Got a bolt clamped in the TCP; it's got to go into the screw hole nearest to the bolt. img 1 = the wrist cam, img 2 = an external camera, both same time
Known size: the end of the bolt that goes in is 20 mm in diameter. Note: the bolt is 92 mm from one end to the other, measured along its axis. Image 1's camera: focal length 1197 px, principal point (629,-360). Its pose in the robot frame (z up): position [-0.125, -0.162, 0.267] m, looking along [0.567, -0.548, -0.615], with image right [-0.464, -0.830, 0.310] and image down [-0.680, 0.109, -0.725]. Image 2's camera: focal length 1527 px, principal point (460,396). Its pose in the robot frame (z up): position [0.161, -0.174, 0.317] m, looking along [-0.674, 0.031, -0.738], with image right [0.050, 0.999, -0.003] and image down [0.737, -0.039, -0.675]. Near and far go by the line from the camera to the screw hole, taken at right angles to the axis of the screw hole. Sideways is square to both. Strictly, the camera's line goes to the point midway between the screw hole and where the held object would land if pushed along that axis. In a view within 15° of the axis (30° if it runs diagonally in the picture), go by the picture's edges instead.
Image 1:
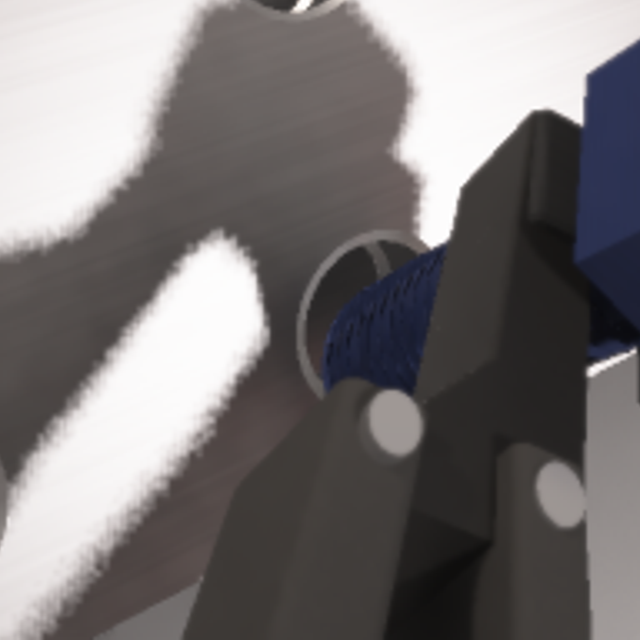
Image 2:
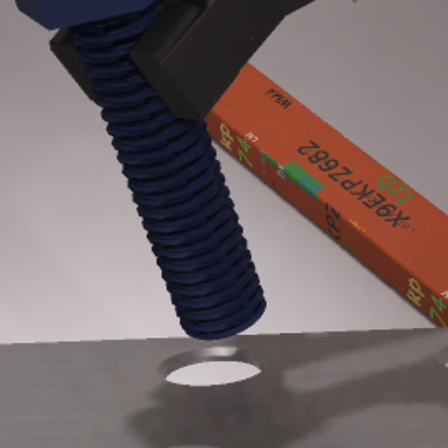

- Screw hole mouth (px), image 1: (378,320)
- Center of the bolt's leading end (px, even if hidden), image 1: (385,363)
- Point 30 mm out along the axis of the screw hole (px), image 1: (451,345)
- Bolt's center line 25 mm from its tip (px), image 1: (469,321)
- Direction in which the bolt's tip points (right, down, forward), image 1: [-0.55, 0.58, 0.60]
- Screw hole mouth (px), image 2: (212,365)
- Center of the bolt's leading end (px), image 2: (225,316)
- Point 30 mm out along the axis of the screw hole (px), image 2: (200,234)
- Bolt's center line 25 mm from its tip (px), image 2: (190,219)
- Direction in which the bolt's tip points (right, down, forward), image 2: [0.21, 0.79, 0.58]
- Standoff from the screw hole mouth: 10 mm
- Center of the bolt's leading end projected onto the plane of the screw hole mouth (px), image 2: (228,360)
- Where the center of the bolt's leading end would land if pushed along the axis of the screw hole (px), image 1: (362,353)
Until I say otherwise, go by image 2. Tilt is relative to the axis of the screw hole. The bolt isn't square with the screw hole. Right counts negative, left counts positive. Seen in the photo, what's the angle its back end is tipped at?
13°
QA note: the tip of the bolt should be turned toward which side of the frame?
Left
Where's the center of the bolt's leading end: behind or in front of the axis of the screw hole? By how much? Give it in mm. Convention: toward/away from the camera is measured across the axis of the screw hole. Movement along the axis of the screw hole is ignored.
3 mm behind
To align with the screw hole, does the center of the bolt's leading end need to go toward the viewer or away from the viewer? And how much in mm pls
3 mm toward
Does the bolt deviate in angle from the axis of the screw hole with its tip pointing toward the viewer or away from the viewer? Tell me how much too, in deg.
13° away
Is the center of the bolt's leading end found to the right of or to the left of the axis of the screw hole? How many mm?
4 mm right
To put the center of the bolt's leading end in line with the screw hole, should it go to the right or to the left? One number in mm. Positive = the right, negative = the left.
-4
